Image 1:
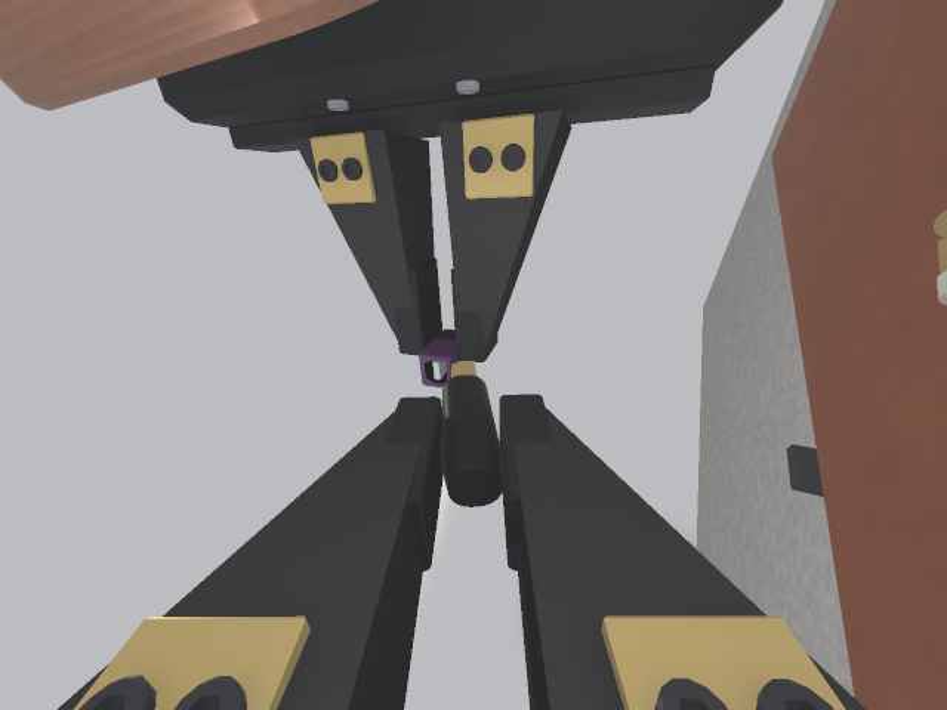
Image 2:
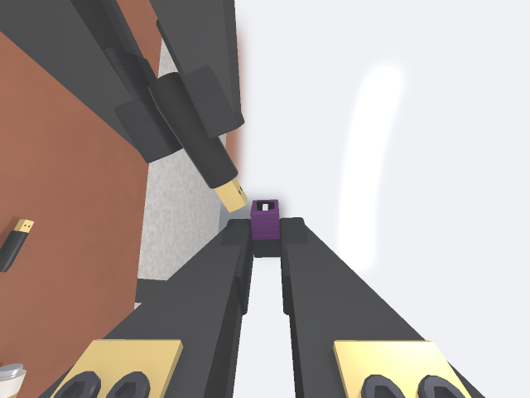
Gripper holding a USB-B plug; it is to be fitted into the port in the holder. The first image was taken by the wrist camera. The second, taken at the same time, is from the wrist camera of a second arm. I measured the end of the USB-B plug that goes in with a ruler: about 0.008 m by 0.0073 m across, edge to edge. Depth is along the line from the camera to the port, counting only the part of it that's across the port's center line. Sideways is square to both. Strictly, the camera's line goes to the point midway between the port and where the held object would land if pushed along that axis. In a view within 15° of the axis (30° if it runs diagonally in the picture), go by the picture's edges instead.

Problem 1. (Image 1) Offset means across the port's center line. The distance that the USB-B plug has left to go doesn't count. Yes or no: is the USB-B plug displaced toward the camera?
Yes
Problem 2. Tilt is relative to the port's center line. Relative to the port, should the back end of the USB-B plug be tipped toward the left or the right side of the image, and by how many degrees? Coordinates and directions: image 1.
Toward the left side, 17 degrees
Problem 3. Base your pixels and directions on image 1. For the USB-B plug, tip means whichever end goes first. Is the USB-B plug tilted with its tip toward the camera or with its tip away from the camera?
It's tilted 15° with its tip away from the camera.
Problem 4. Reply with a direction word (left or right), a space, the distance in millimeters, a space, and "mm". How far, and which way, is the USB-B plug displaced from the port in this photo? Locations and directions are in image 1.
right 6.9 mm
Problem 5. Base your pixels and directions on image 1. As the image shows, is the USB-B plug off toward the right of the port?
Yes
